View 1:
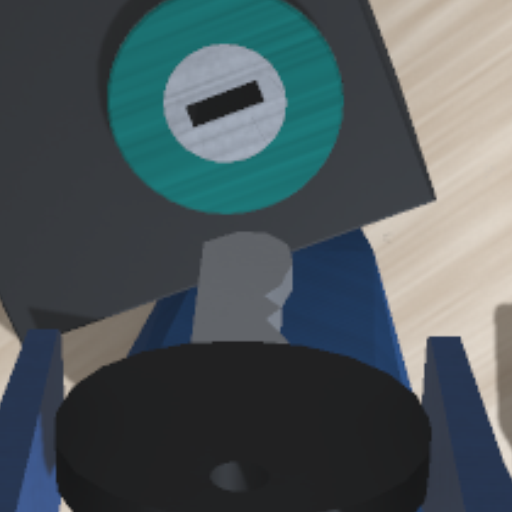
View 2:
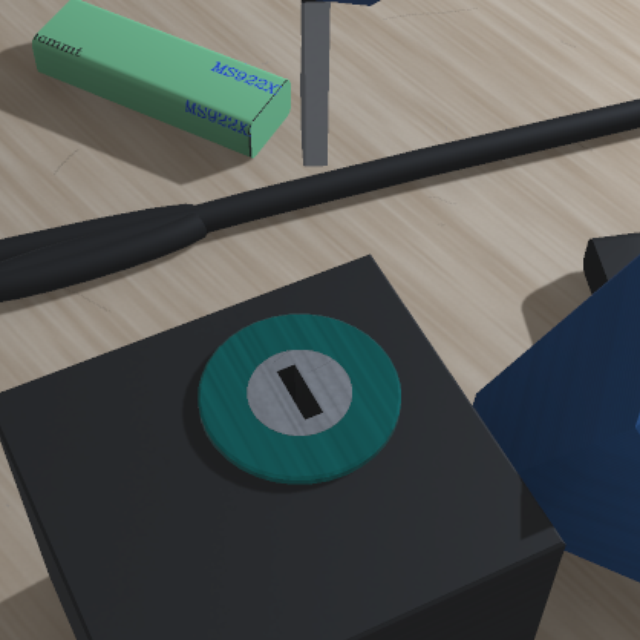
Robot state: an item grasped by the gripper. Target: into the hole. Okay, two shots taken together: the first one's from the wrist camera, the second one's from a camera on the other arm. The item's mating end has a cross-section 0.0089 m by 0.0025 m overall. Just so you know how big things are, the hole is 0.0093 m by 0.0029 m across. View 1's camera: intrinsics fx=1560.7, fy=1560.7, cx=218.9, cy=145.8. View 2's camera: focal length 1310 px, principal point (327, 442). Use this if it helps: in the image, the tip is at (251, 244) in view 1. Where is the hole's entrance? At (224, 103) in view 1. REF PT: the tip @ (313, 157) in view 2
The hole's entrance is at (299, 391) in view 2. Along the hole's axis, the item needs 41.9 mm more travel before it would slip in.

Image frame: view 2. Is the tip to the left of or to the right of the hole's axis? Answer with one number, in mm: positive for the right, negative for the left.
2.0
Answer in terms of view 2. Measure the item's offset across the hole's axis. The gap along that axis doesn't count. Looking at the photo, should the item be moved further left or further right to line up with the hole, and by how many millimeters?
Further left, 2.0 mm
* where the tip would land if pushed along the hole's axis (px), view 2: (313, 370)
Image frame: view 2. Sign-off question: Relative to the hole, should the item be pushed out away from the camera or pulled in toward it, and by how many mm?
In toward the camera, 3.7 mm
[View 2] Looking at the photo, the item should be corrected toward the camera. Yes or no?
Yes
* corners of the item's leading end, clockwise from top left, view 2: (301, 149), (323, 148), (325, 164), (303, 165)
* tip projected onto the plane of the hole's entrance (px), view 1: (254, 121)
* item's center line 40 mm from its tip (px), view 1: (242, 444)
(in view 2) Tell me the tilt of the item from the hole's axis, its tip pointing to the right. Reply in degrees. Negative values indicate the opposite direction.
0
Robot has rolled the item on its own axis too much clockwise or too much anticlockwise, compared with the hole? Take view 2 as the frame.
clockwise
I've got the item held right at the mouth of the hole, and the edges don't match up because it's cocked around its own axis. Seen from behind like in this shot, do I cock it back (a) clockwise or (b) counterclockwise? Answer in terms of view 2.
b
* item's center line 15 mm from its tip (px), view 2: (314, 55)
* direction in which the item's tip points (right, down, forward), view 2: [-0.01, 0.54, 0.84]
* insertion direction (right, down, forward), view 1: [0.03, -0.30, 0.95]
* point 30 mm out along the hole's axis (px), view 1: (217, 182)
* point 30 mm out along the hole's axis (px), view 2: (297, 249)
